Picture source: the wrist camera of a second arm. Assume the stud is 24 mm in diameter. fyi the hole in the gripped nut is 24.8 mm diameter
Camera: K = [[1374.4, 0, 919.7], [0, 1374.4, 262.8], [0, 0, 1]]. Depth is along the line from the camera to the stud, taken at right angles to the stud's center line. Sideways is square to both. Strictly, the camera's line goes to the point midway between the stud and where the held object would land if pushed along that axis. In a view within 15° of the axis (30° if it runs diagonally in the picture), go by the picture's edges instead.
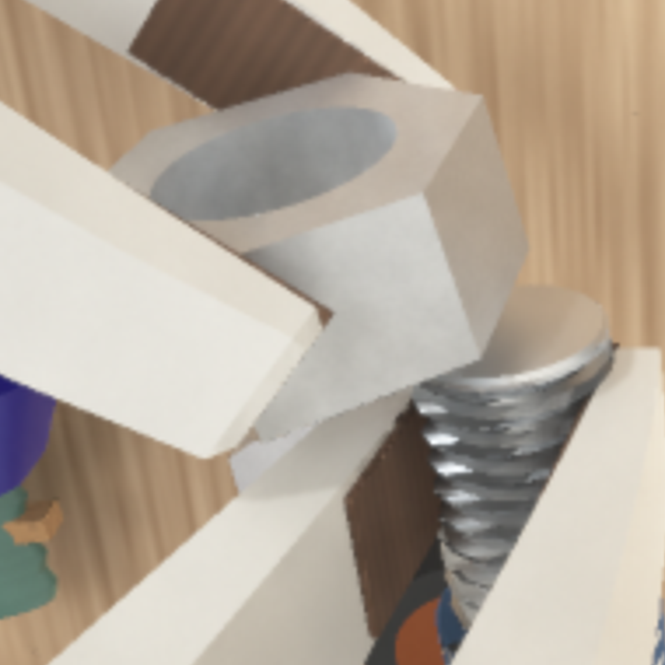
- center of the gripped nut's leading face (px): [341, 318]
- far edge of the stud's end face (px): [495, 287]
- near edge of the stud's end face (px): [520, 374]
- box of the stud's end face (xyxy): [409, 284, 602, 377]
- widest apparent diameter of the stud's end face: 195 px
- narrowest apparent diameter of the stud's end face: 89 px
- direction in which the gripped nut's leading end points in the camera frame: [0.11, 0.84, 0.53]
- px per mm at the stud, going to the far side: 4.1
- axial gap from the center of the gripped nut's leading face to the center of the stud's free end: 3.2 mm
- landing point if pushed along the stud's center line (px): [346, 343]
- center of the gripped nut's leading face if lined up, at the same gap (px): [503, 304]
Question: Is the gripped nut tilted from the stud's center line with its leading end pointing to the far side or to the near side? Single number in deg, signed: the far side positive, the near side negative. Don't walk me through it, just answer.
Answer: 2
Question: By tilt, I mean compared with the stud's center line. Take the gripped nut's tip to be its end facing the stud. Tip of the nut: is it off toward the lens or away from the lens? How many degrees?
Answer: Away from the lens, 2°
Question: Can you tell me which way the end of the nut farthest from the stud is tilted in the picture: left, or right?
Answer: Left
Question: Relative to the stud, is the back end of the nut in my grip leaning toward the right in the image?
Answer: No
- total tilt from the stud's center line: 8°
